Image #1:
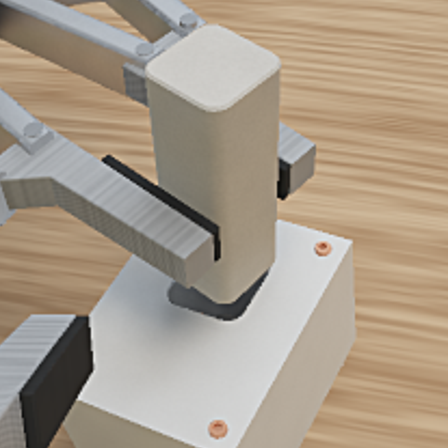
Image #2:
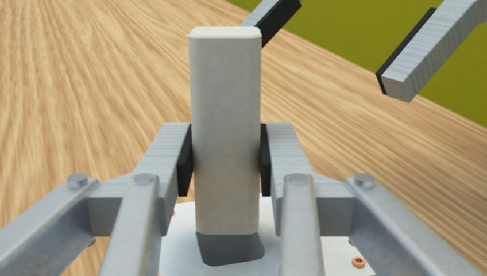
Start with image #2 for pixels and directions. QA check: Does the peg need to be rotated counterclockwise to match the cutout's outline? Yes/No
Yes

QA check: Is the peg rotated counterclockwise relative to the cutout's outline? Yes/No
No

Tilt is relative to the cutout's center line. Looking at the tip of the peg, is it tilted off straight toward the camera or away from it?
Toward

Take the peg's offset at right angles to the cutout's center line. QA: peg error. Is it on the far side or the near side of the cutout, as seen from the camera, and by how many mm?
Far side, 2.1 mm

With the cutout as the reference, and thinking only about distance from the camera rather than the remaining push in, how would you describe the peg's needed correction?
Closer to the camera

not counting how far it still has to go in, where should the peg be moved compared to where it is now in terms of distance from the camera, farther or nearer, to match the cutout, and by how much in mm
nearer, 2.1 mm
